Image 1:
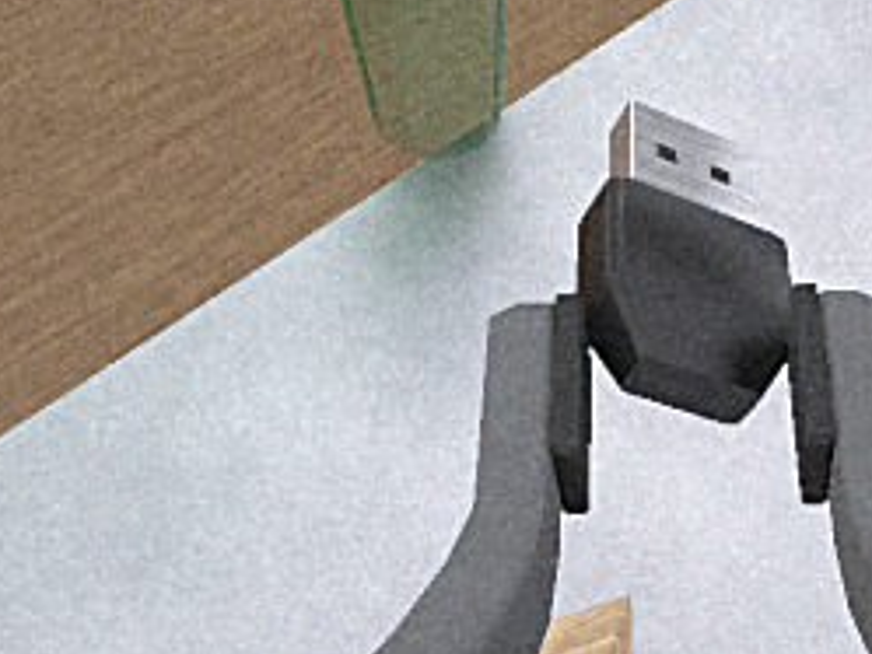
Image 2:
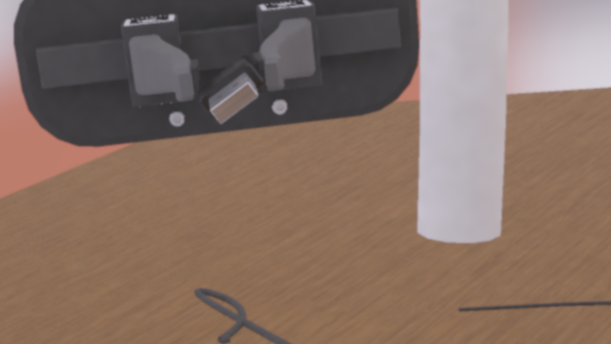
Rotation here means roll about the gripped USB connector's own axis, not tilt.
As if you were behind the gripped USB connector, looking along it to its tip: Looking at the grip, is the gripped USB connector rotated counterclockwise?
No
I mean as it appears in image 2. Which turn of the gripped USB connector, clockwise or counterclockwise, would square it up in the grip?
Clockwise
